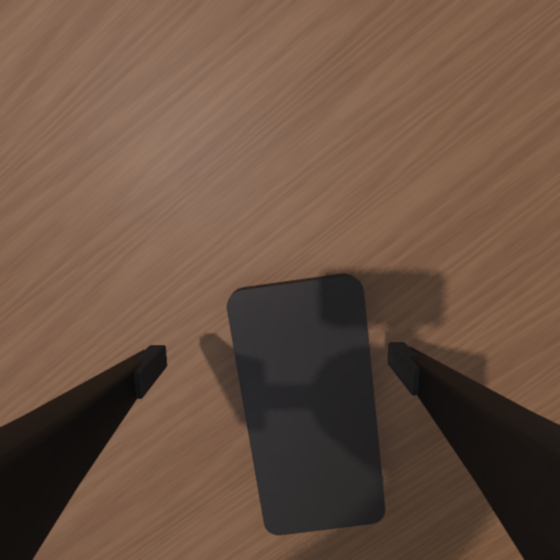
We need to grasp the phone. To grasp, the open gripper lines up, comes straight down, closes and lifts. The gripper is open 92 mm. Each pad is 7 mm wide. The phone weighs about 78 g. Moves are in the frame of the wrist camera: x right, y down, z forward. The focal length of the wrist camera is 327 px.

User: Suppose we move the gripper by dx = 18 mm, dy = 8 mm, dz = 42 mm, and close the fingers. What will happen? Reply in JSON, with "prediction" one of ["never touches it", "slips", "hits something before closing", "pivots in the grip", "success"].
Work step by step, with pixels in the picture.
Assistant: Open fingertips: (227, 352) and (395, 350)
Their height above the table: 6 mm
Way in: clear.
The fingers overlap it by 3 mm from their tips.
Width at the pads: 72 mm
Once gripped, the pads press on it about 5° from head-on.
Weight: about 78 g
Center of mass: (309, 410), 36 mm horizontally from the middle of where it's gripped
The pads can hold that.
Answer: {"prediction": "success"}

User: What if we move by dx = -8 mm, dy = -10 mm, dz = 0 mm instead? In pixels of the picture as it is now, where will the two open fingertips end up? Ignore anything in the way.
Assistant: (147, 330) and (368, 328)

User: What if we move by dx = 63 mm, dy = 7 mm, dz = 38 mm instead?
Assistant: (309, 353) and (481, 351)
